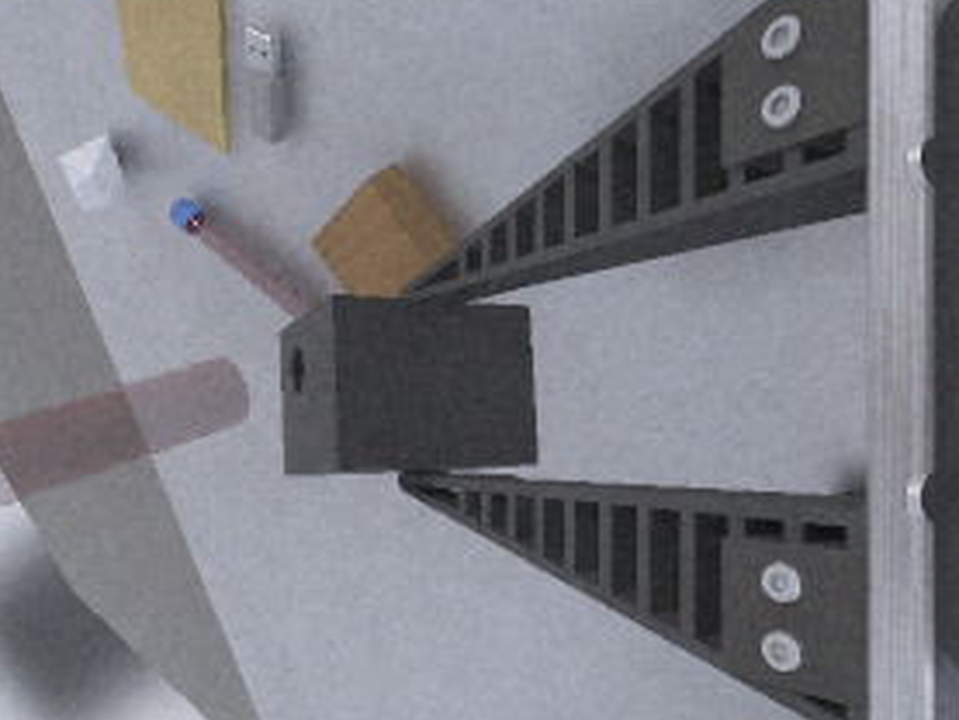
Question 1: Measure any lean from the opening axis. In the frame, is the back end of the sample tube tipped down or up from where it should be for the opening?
down
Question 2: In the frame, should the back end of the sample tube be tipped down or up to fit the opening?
up
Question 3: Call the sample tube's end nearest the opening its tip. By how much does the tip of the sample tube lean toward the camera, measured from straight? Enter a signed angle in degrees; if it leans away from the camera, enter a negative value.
-9.5°
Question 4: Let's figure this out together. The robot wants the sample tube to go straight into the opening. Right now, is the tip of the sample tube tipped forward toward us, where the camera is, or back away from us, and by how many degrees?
Back away from us, 9.5 degrees.
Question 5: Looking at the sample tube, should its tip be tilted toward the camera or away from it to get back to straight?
toward
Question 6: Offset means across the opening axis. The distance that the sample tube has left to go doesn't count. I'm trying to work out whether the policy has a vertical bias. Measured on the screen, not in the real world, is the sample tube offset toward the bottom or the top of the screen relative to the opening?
Bottom
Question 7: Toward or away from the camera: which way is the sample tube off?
Toward the camera
